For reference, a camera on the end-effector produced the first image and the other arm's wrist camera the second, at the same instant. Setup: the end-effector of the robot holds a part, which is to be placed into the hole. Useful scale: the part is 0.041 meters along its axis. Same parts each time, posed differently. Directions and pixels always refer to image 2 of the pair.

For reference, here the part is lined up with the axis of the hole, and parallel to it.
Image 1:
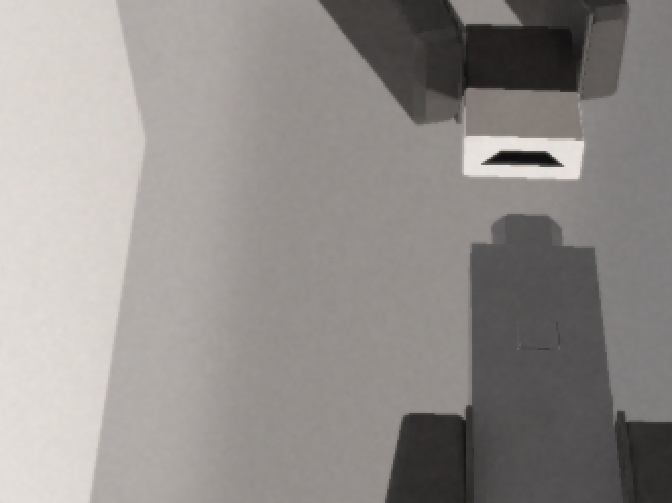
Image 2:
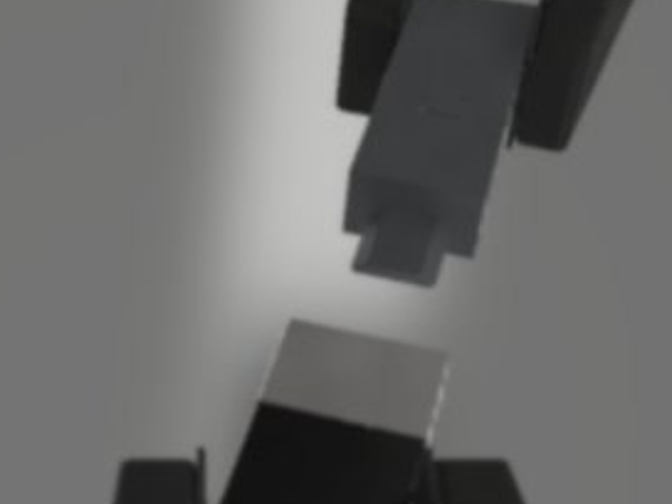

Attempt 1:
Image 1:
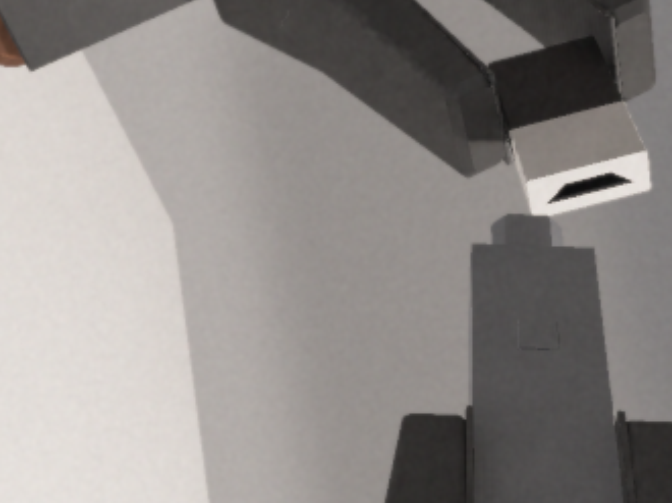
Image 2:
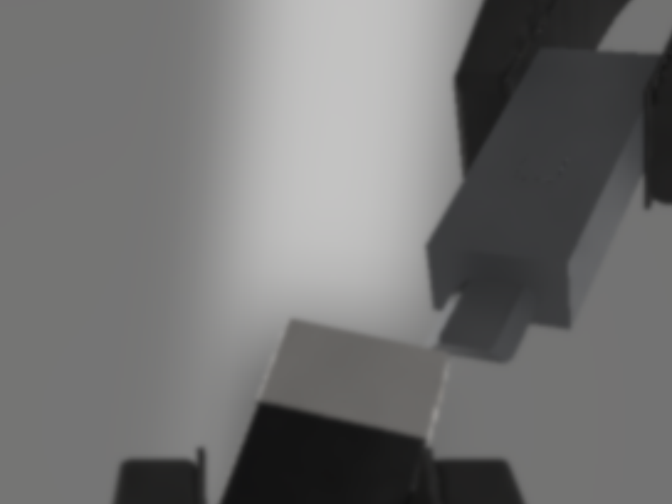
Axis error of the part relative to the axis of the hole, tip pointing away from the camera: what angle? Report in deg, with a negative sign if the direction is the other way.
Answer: 2.2
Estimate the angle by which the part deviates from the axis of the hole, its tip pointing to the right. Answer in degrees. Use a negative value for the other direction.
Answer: -9.1

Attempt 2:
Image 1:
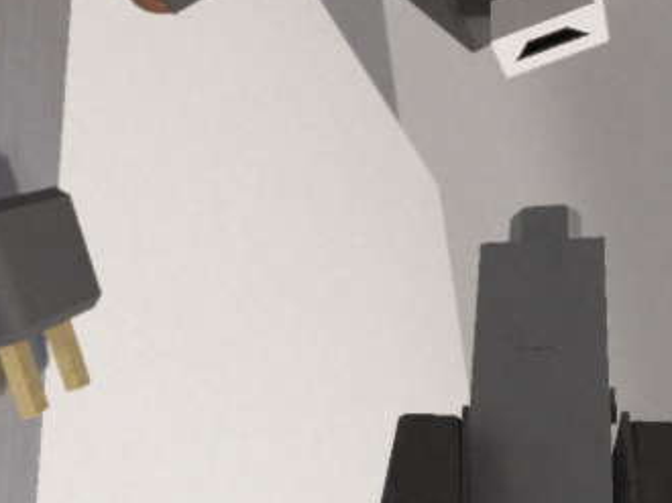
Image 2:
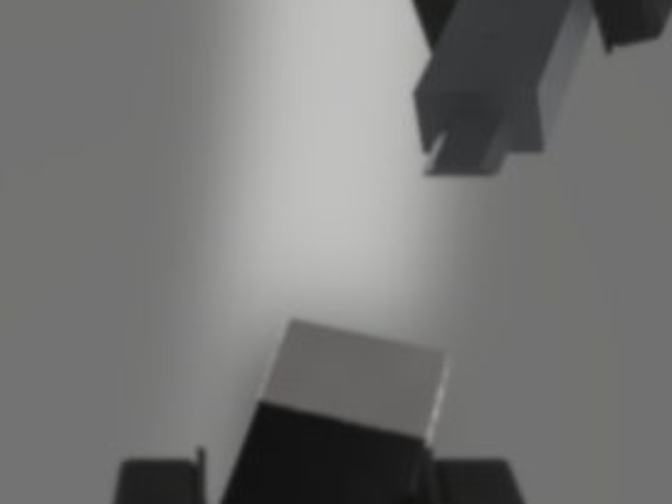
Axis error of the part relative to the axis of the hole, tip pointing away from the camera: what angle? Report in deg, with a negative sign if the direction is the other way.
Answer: -0.6
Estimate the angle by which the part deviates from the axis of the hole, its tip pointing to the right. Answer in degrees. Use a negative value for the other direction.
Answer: -3.9

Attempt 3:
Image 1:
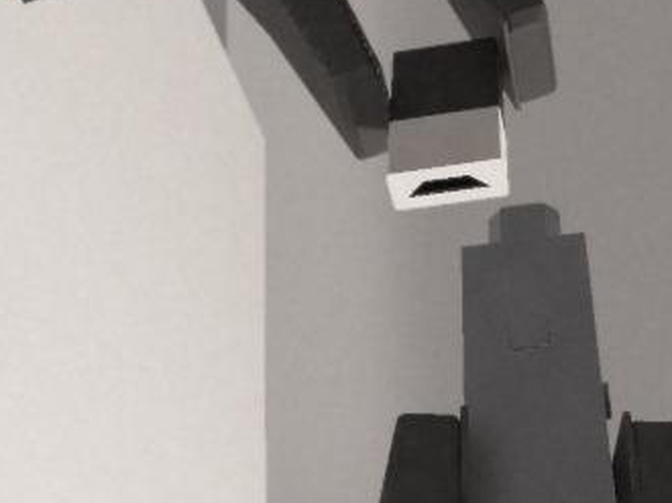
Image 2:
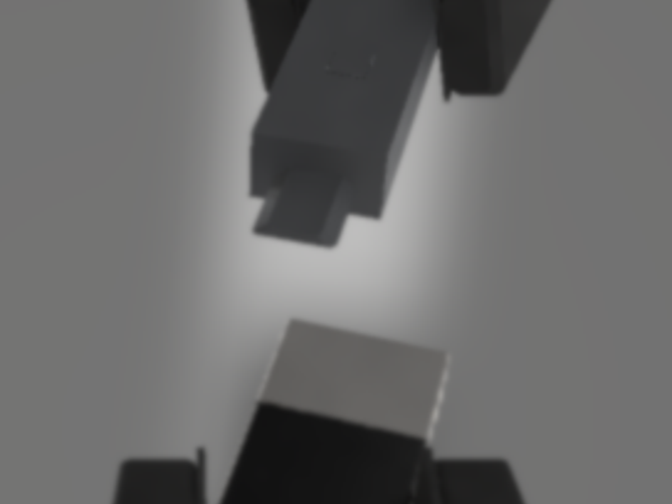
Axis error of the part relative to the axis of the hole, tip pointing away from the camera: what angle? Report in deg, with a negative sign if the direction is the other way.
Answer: 0.3
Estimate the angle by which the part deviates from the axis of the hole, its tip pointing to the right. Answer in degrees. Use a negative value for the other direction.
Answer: 0.4
